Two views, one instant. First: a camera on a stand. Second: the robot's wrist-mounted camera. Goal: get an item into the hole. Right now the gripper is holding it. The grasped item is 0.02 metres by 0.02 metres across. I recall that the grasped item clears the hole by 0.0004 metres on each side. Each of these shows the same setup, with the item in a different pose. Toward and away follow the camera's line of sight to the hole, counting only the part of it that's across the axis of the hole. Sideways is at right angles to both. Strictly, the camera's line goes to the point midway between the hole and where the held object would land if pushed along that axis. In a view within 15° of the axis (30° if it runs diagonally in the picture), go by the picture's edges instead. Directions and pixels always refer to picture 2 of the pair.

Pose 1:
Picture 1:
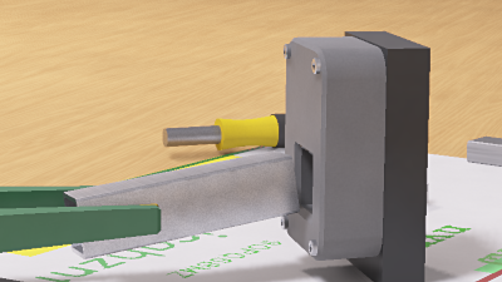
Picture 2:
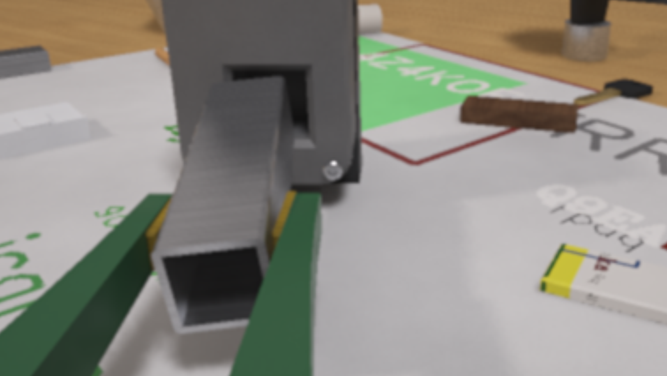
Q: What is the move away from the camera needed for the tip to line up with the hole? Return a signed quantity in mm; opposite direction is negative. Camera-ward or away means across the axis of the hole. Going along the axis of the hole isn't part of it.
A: -1.9
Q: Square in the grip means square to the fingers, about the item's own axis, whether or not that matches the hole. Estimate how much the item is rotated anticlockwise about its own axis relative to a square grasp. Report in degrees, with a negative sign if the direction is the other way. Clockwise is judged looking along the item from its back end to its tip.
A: 3.9

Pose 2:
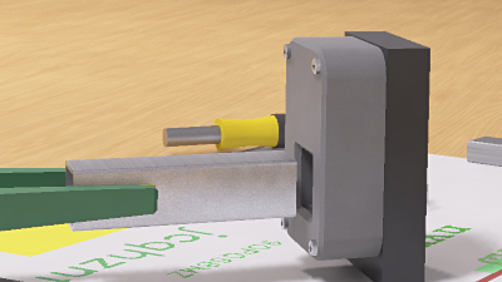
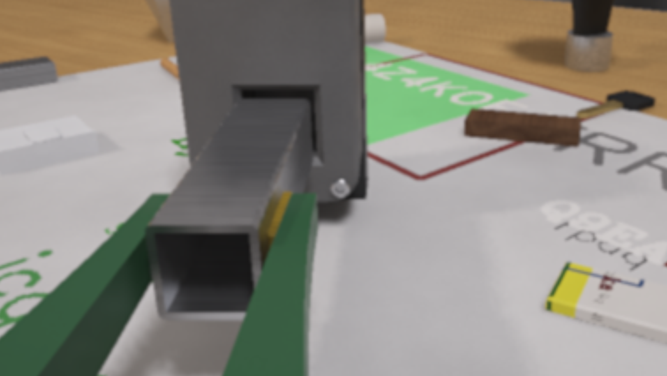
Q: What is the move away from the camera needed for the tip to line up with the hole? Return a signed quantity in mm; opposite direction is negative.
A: 0.0
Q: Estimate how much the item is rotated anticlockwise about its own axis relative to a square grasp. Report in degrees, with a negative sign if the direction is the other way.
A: 0.0

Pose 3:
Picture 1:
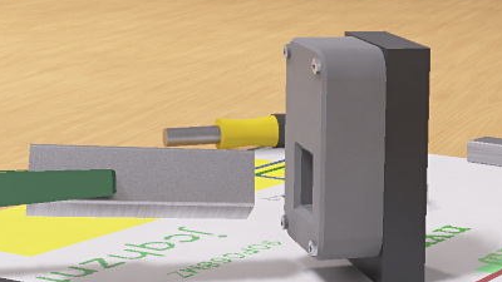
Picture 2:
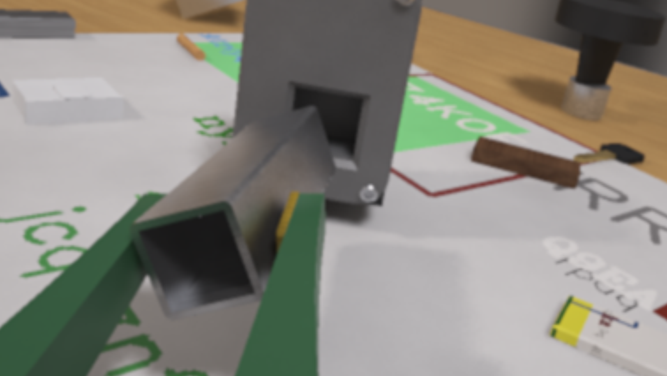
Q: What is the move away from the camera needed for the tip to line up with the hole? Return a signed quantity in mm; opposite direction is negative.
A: -2.6
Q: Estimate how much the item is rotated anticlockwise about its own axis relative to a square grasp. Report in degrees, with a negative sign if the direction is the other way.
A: 15.9

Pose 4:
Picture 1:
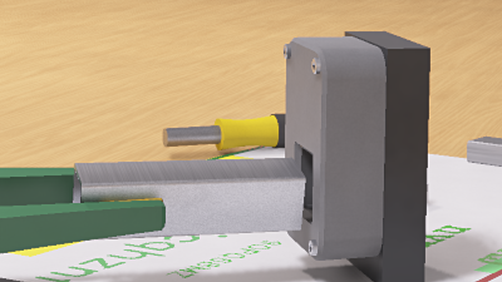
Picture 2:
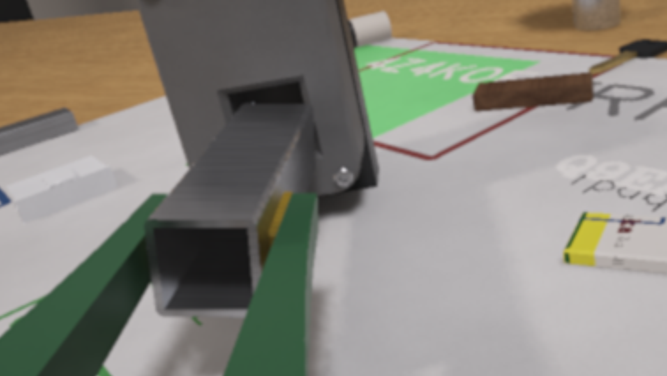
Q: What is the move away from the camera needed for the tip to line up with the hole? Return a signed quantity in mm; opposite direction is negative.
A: -1.4
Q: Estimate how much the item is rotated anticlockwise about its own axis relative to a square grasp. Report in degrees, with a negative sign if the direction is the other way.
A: 0.0

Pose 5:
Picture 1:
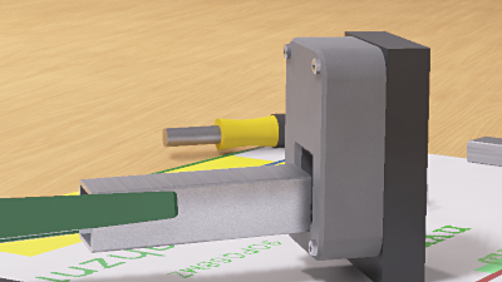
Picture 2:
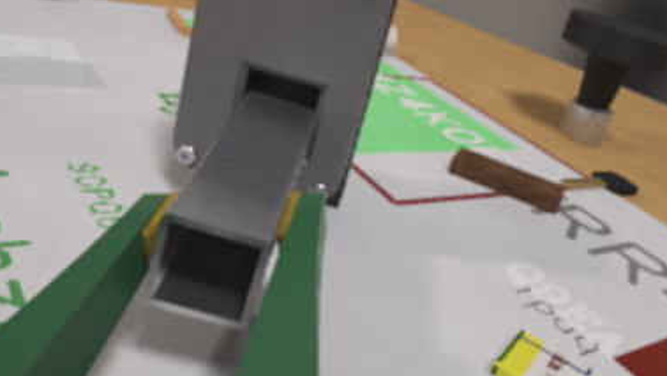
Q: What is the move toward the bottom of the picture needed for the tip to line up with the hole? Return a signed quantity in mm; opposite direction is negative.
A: -5.1
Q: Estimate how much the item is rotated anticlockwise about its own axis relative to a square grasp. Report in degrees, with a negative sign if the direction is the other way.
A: -18.8

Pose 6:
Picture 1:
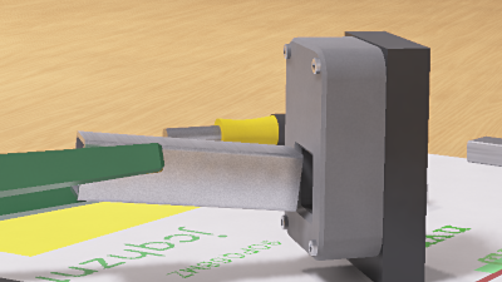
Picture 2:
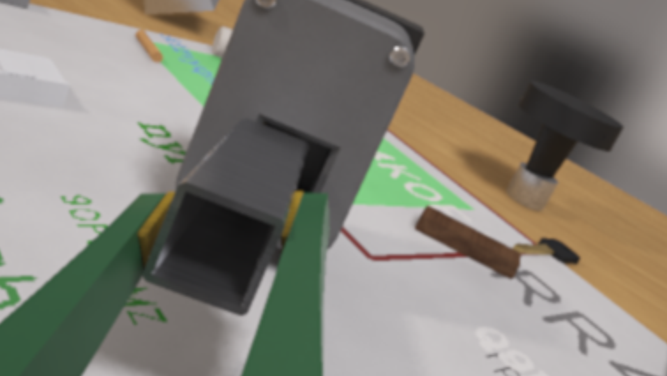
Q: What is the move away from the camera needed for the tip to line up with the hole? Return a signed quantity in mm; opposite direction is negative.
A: 0.1
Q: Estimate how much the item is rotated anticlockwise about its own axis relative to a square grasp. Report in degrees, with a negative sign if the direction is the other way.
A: -23.8
